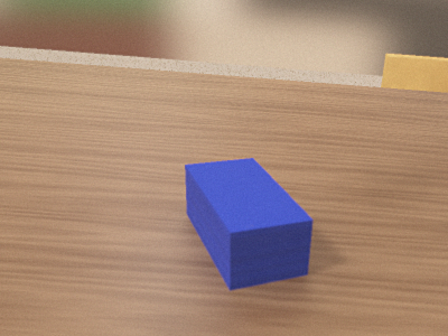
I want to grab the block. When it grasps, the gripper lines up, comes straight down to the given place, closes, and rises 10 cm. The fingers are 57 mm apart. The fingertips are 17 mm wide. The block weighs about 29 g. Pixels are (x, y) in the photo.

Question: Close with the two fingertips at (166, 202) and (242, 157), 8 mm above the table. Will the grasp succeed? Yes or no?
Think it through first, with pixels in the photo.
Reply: Way in: clear.
The fingers overlap it by 13 mm from their tips.
They only catch its edge, so the first finger pushes it aside.
Answer: No
